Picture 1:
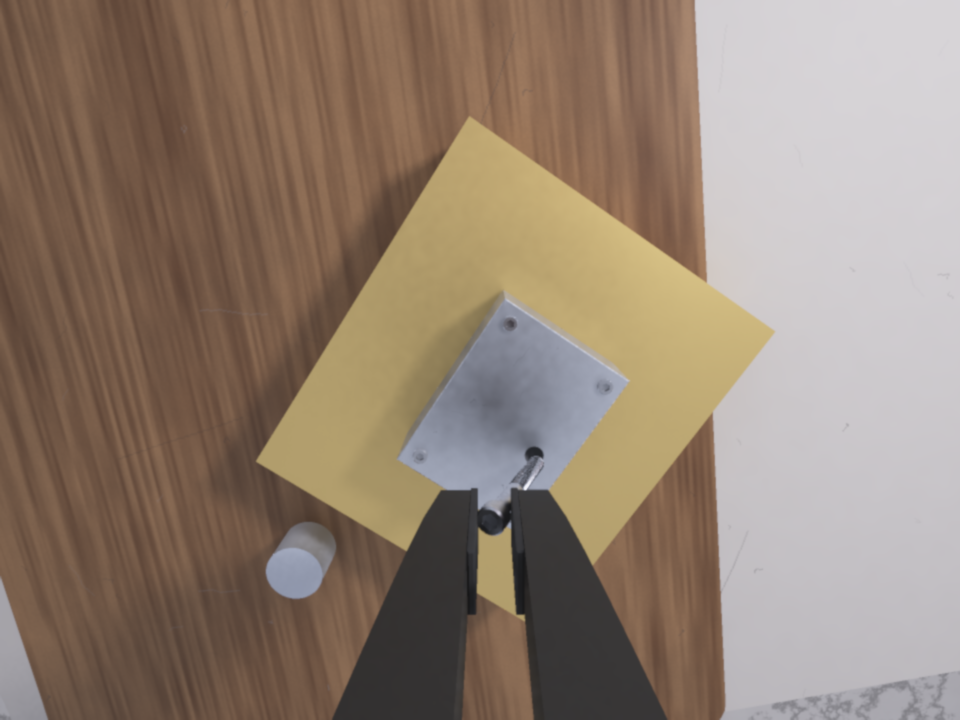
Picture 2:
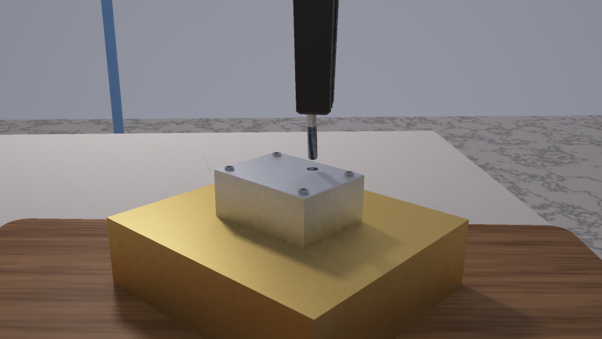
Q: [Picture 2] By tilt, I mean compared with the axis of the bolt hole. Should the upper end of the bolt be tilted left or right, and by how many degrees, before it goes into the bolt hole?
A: Right, 2 degrees

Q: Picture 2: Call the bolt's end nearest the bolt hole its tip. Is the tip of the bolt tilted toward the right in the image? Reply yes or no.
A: yes

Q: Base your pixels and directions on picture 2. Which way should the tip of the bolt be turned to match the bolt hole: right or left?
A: Left

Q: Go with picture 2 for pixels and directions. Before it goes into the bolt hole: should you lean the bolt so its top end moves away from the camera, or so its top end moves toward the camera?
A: away

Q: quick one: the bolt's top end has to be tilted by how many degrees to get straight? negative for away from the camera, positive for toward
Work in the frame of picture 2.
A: -21°
